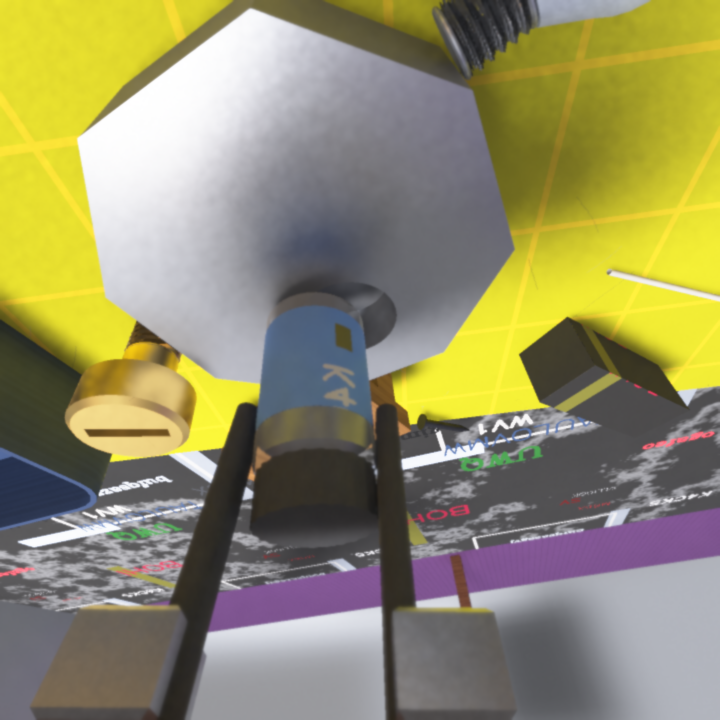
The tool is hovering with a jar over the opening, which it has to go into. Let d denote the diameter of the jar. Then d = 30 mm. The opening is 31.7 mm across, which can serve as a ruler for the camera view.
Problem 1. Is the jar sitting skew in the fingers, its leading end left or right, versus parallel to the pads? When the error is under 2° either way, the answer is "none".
Left

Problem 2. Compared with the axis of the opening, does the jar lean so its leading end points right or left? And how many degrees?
Right, 0.4°

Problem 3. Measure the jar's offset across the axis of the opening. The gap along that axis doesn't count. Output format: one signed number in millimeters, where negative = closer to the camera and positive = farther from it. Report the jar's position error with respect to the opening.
-2.0

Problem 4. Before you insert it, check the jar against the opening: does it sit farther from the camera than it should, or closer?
Closer
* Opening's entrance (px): (348, 320)
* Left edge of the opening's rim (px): (300, 322)
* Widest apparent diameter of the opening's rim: 97 px
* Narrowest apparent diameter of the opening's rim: 70 px
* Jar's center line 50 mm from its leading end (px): (315, 472)
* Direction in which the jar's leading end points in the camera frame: [-0.07, -0.77, 0.64]
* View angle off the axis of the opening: 44.3°
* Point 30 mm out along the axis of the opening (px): (355, 395)
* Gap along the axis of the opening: 3.1 mm
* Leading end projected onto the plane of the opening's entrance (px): (315, 317)
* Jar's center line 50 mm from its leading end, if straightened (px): (317, 471)
